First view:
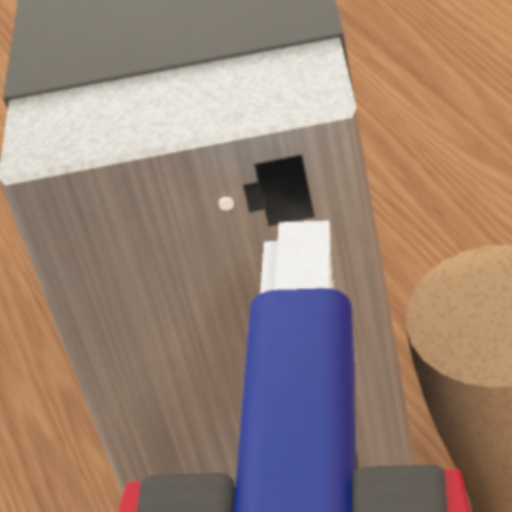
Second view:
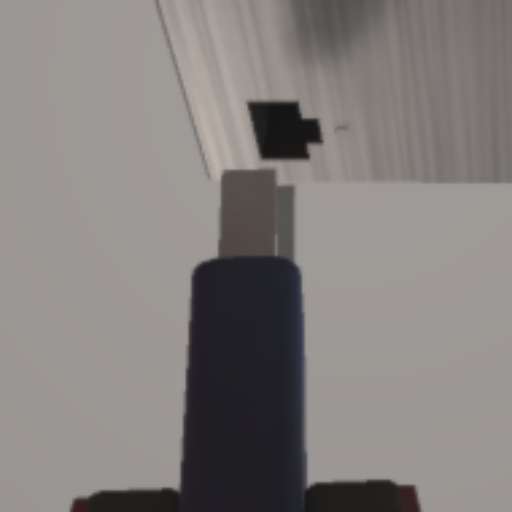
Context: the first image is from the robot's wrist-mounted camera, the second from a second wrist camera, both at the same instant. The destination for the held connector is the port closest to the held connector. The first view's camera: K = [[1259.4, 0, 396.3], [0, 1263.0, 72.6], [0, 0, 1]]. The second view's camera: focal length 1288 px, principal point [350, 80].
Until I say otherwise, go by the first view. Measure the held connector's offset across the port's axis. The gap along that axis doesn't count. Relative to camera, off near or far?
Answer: Far
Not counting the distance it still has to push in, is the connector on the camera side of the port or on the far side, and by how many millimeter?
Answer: On the far side, 1.2 mm.
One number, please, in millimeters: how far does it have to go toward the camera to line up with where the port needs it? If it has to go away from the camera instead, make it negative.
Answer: +1.2 mm
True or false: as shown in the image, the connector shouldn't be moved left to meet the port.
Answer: False
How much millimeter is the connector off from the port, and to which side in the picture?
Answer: 1.7 mm to the right
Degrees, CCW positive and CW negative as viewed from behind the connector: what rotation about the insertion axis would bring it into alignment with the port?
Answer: 5°
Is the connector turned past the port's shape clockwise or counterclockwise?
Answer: clockwise
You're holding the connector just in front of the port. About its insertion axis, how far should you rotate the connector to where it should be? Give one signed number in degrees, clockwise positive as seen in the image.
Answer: -5°
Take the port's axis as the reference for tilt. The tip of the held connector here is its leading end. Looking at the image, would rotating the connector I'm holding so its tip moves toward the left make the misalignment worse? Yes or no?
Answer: No
